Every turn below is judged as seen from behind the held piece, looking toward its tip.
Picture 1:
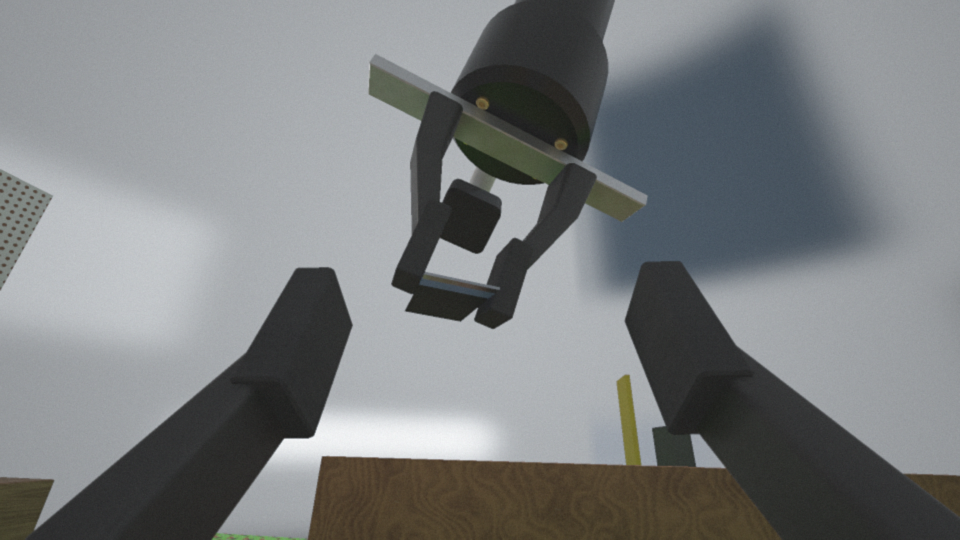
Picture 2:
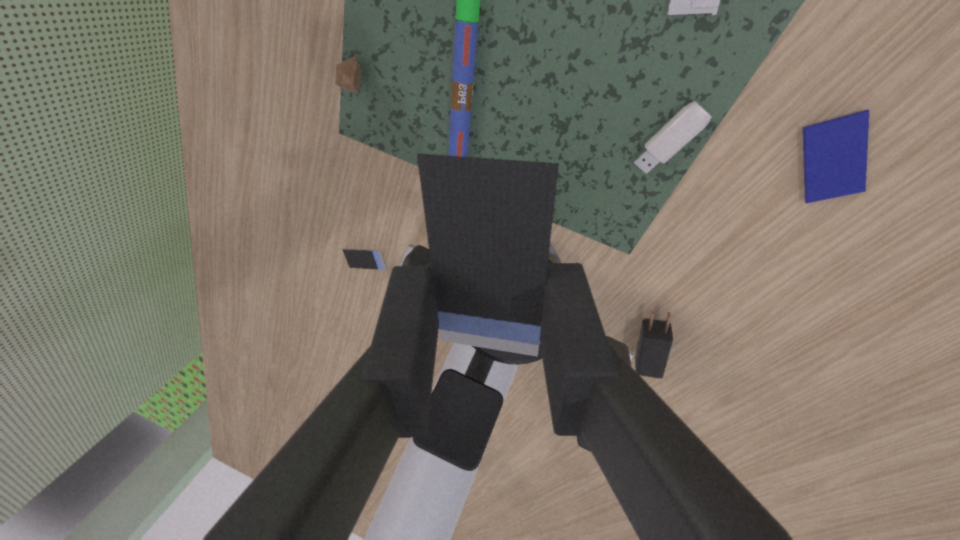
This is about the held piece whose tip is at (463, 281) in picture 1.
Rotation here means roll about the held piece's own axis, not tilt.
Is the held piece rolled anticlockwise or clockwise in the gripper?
clockwise
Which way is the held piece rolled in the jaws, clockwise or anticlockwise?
clockwise
